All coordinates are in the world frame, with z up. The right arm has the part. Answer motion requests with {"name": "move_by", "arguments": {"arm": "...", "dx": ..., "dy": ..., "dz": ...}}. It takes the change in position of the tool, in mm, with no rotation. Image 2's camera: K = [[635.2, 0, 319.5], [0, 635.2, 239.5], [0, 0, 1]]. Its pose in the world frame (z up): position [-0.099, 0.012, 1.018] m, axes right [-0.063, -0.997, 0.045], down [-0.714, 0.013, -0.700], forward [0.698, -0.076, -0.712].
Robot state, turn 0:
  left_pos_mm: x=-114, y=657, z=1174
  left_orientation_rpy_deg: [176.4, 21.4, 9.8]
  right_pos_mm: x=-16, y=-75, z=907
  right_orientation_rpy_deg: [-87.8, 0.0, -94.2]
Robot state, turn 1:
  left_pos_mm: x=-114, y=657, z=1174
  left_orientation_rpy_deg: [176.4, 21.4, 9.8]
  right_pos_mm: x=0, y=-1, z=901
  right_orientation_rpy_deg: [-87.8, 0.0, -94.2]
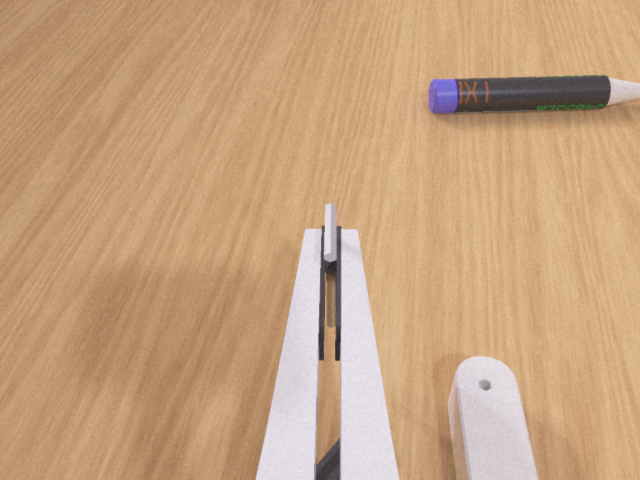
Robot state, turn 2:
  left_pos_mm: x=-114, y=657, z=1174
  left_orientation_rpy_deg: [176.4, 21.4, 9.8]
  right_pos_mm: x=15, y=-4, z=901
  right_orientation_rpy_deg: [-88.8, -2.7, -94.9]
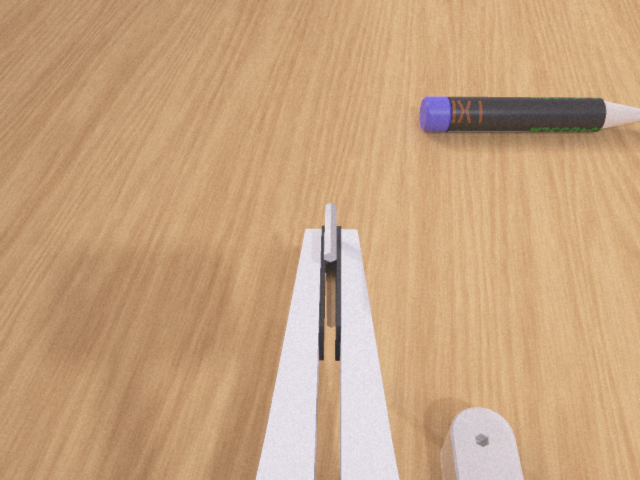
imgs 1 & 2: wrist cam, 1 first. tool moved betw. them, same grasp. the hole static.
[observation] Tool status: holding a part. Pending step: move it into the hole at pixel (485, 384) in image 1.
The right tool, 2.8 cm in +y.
{"name": "move_by", "arguments": {"arm": "right", "dx": 0, "dy": 28, "dz": 0}}
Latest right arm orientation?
[-88.8, -2.7, -94.9]
